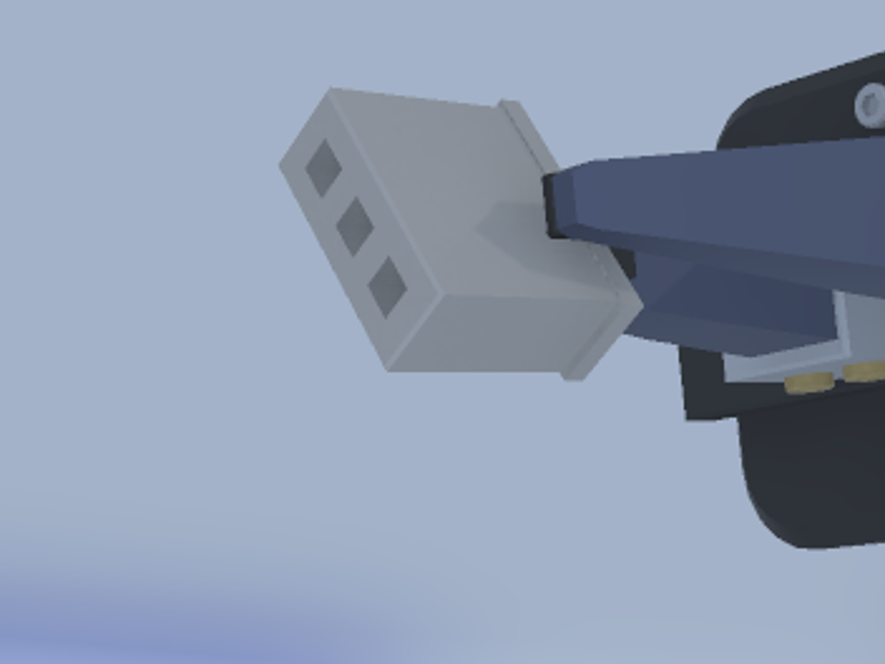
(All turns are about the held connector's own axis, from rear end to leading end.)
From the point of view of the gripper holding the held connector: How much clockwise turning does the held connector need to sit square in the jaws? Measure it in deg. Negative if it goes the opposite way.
-32
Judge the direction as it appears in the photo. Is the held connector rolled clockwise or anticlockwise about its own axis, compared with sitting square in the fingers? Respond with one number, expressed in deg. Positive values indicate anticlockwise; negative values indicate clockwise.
32
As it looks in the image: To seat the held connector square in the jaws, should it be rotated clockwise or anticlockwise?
Clockwise
